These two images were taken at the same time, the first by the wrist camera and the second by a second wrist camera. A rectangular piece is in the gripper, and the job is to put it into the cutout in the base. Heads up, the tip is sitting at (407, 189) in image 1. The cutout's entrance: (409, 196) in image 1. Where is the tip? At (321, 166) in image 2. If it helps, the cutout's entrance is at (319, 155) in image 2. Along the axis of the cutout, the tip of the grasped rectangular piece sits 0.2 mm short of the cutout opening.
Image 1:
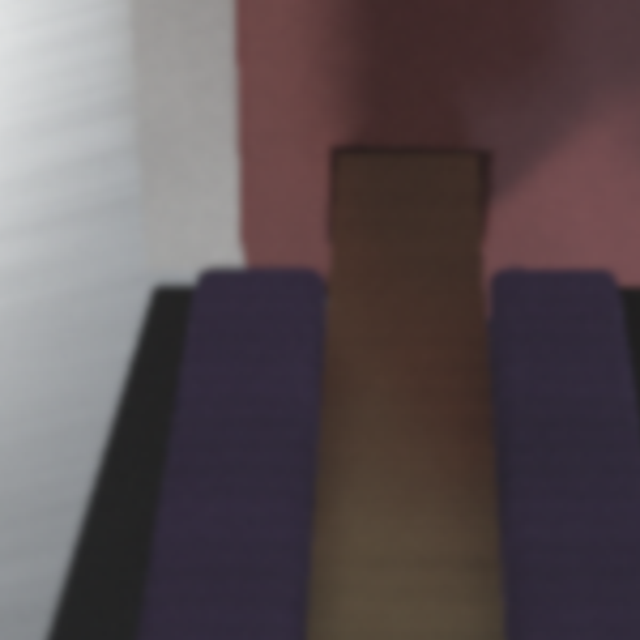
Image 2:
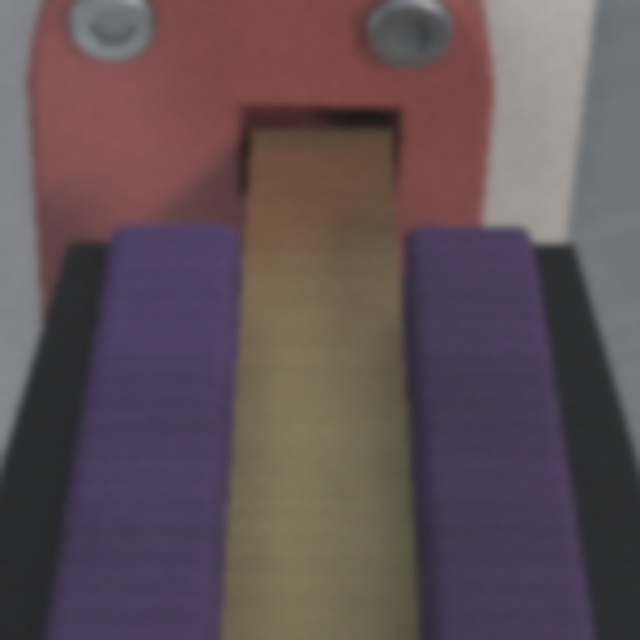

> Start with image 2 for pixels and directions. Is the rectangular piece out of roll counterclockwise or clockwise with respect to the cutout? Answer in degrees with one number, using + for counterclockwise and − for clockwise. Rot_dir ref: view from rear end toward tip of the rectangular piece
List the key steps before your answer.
Across its tip, its midline runs from (253, 165) to (390, 166)
Matched to the cutout, that would run from (253, 164) to (390, 167)
So it's rolled about 2° counterclockwise
Final answer: 2

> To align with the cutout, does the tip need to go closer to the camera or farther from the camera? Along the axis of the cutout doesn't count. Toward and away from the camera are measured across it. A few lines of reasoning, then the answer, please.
Image 2: tip at (321, 166), cutout at (319, 155)
Image 1: tip at (407, 189), cutout at (409, 196)
Let g be the gap along the axis, d the offset away from image 2's camera, and s the offset to the right in image 2
s ≈ 0.1 mm
In image 2 it looks 0.7 mm out along the axis: 0.59 g + 0.81 d = 0.7
In image 1 it looks -0.4 mm out along the axis: 0.6 g - 0.8 d = -0.4
Solving: g = 0.2 mm, d = 0.7 mm
Final answer: Closer

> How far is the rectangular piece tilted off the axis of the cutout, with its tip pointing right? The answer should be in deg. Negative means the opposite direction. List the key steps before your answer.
Tip at (321, 166)
30 mm back along its center line: (320, 559)
If it were straight, that would be at (320, 555)
The difference has a component of 0.1 px left
At about 21.64 px/mm, that's 0.1 / 21.64 = 0.0 mm
Its rear end leans asin(0.0 / 30) = 0° that way
Final answer: 0

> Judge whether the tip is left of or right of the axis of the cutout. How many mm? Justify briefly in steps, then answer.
Tip at (321, 166), cutout at (319, 155)
Gap along the axis ≈ 0.2 mm
Pushed straight in, it lands at (321, 164)
Its miss has a component of 2.4 px right
Scale that way ≈ 16.44 px/mm
Offset = 2.4 / 16.44 = 0.1 mm
Final answer: 0.1 mm right

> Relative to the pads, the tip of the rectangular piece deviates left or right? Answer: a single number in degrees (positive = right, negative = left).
0

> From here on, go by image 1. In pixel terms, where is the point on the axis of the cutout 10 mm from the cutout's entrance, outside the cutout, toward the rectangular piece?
(409, 305)

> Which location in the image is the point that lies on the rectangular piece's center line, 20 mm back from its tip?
(406, 424)

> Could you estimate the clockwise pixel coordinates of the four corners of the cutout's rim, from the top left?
(331, 148), (491, 152), (485, 243), (330, 239)

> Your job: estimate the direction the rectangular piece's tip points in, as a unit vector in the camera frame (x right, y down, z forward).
[-0.01, -0.50, 0.86]

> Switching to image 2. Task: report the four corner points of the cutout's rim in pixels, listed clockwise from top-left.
(241, 106), (400, 110), (395, 202), (240, 198)

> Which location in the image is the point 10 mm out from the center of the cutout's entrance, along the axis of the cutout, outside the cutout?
(318, 261)

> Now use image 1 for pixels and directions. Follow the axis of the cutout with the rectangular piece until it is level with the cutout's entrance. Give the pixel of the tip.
(407, 187)
